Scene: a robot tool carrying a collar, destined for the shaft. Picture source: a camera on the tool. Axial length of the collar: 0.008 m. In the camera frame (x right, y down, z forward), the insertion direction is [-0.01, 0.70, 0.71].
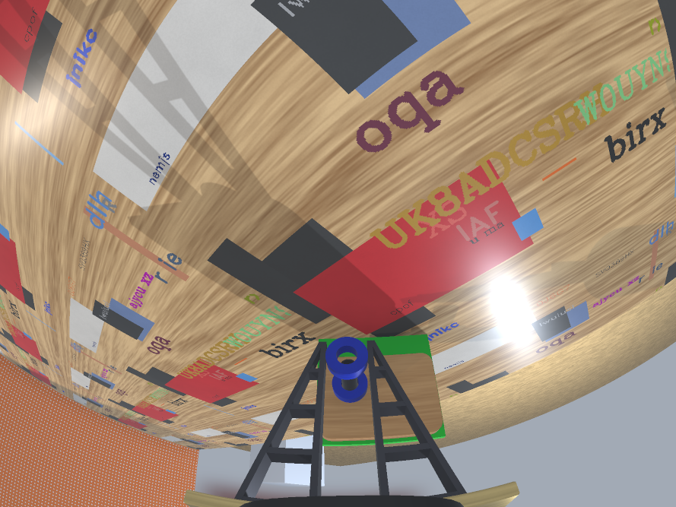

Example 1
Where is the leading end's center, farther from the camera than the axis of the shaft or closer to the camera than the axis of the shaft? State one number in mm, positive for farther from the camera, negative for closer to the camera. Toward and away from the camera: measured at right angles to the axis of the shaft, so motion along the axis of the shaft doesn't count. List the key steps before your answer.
Leading end at (347, 361), shaft at (348, 365)
Gap along the axis ≈ 4.0 mm
Pushed straight on, it lands at (347, 364)
Its miss has a component of 1.0 px farther from the camera
Scale that way ≈ 1.57 px/mm
Offset = 1.0 / 1.57 = 0.6 mm
Answer: 0.6
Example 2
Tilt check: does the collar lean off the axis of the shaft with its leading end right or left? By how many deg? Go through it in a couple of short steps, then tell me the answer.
Leading end at (347, 361)
10 mm back along its center line: (346, 352)
If it were straight, that would be at (346, 352)
The difference has a component of 0.0 px left
At about 1.9 px/mm, that's 0.0 / 1.9 = 0.0 mm
Its tail end leans asin(0.0 / 10) = 0° that way
Answer: 0°
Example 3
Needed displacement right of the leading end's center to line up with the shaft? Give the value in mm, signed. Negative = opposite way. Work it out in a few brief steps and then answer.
Leading end at (347, 361), shaft at (348, 365)
Gap along the axis ≈ 4.0 mm
Pushed straight on, it lands at (347, 364)
Its miss has a component of 0.6 px left
Scale that way ≈ 1.77 px/mm
Offset = 0.6 / 1.77 = 0.3 mm
Answer: 0.3
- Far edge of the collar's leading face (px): (345, 343)
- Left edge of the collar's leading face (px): (326, 362)
